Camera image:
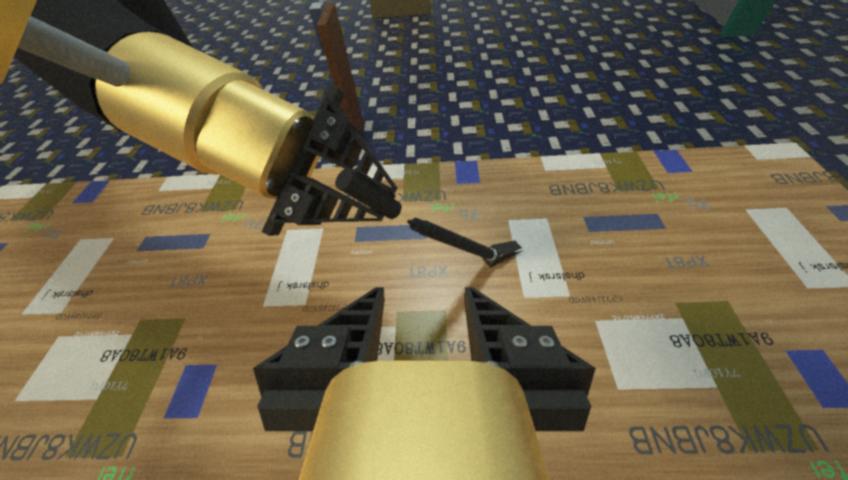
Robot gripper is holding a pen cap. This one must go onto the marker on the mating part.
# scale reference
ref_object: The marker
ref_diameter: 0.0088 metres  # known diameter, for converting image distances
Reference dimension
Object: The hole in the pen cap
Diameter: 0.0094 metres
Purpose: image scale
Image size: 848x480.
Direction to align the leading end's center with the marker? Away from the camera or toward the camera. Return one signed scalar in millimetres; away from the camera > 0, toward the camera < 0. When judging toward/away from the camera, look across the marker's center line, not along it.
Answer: -7.0

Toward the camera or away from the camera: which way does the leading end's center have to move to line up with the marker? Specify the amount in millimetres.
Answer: Toward, 7.0 mm

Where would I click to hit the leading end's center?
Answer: (394, 210)

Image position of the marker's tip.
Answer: (408, 221)

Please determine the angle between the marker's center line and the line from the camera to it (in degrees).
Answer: 42.4 degrees

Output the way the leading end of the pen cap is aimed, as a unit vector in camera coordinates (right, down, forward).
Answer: [0.53, 0.35, 0.77]

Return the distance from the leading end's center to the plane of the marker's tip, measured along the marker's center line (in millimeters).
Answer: 7.7 mm

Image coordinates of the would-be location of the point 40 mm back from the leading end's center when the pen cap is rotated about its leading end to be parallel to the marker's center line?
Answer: (340, 187)

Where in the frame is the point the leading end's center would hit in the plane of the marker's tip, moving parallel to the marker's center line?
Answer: (402, 213)

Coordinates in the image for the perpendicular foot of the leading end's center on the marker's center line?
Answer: (400, 218)
